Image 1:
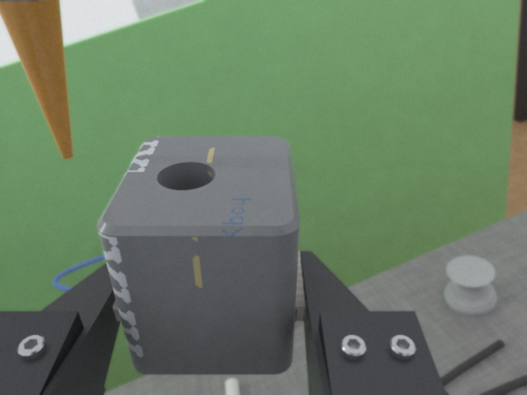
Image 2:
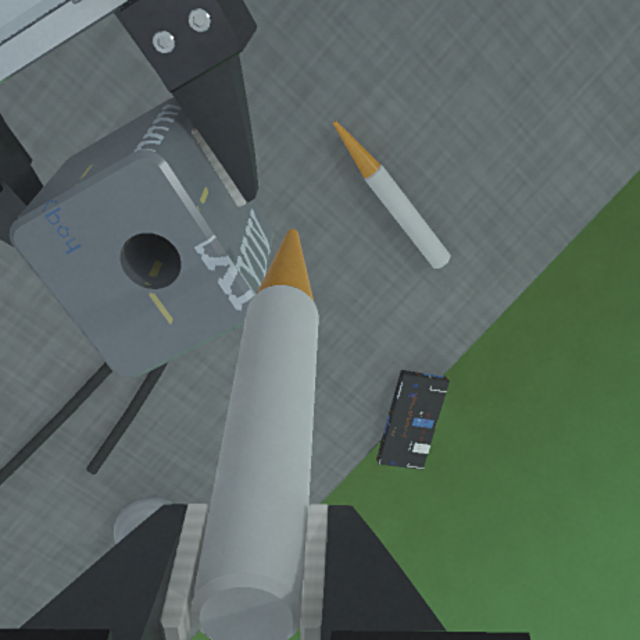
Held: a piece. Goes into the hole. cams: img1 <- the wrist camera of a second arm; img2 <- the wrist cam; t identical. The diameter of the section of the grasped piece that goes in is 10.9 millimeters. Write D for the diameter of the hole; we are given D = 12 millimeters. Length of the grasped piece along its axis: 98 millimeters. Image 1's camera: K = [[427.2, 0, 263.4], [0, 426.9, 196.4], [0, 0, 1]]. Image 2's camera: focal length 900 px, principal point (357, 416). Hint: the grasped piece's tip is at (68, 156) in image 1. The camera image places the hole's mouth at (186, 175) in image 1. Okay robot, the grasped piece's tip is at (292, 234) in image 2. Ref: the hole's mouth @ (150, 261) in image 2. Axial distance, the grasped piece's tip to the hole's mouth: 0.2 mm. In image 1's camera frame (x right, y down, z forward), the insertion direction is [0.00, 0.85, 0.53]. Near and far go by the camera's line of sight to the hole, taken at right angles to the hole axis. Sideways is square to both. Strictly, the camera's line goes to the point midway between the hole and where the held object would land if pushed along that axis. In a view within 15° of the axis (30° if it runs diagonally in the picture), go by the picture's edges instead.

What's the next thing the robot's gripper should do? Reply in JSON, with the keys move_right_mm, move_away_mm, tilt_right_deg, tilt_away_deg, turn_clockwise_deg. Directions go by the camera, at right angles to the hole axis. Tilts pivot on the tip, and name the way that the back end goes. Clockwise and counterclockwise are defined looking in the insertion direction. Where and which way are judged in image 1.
{"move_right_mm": 23.1, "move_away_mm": -17.2, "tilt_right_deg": -1, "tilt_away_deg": -1, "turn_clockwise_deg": 0}
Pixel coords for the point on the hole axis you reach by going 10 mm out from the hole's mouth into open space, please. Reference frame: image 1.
(181, 130)
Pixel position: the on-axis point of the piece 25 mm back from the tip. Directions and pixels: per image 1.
(37, 39)
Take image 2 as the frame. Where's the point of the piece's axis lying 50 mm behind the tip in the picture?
(275, 373)
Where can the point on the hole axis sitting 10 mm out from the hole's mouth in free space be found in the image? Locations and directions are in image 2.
(140, 283)
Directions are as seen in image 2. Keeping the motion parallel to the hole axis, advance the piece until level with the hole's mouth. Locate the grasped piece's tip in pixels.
(292, 233)
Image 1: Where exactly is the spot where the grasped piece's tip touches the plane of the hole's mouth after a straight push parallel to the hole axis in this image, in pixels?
(68, 157)
